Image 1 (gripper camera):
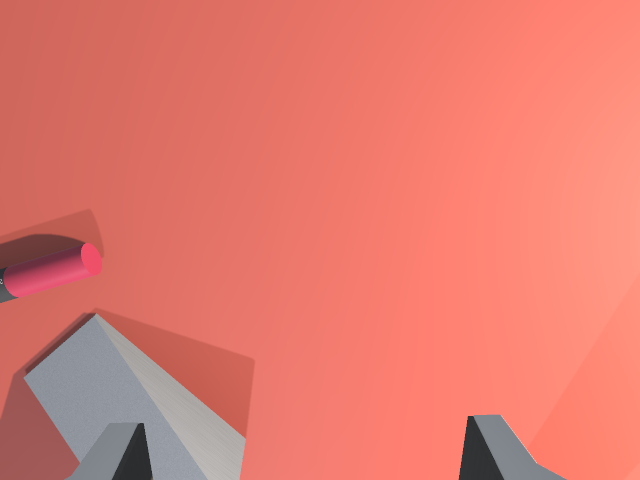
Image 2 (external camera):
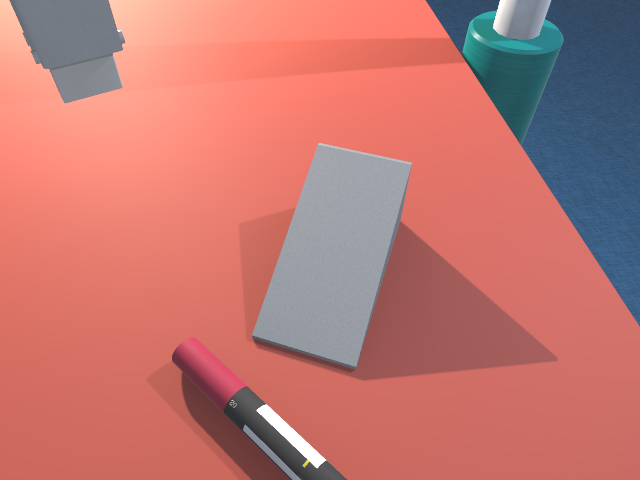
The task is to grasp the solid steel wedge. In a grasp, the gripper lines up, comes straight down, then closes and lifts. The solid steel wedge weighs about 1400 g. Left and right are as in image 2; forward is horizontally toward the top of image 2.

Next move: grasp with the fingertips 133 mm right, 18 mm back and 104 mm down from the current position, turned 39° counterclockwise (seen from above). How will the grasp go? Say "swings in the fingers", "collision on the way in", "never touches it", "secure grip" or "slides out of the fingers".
secure grip
